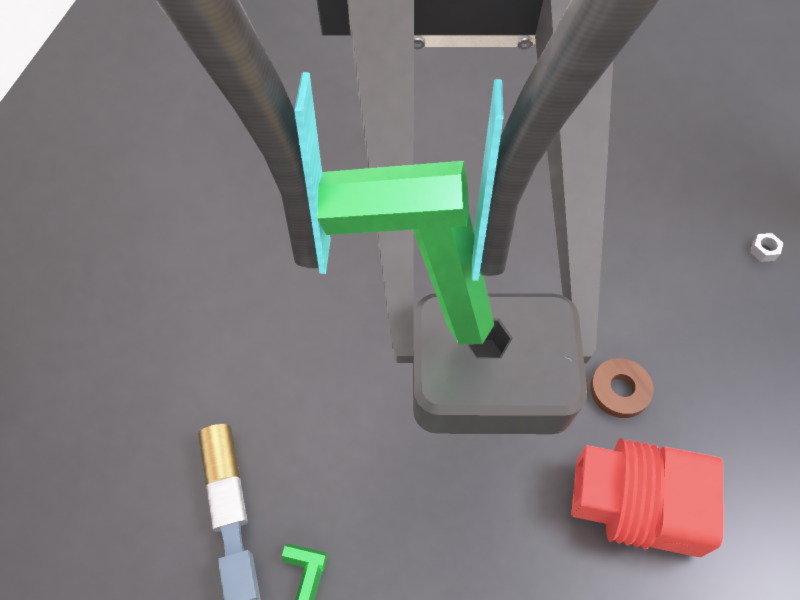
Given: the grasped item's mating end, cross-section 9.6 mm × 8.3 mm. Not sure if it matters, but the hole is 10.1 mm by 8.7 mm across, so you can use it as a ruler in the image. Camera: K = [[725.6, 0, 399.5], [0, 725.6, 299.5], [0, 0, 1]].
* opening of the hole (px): (487, 337)
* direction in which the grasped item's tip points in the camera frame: [0.20, 0.44, 0.88]
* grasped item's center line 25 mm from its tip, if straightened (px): (482, 269)
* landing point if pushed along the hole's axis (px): (468, 341)
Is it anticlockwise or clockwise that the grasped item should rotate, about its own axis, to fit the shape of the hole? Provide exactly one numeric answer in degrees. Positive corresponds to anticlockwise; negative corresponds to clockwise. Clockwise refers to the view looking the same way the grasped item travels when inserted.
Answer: 2.7
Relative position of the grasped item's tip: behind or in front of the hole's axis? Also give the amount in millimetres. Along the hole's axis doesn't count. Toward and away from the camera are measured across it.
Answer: 1.9 mm in front
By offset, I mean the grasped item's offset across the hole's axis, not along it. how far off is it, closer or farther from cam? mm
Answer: closer, 1.9 mm
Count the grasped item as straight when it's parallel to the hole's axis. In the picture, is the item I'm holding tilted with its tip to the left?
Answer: No
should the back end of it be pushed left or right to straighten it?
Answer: right
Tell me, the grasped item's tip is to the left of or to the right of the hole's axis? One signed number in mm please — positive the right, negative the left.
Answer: -3.9
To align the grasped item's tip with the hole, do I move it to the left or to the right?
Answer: right
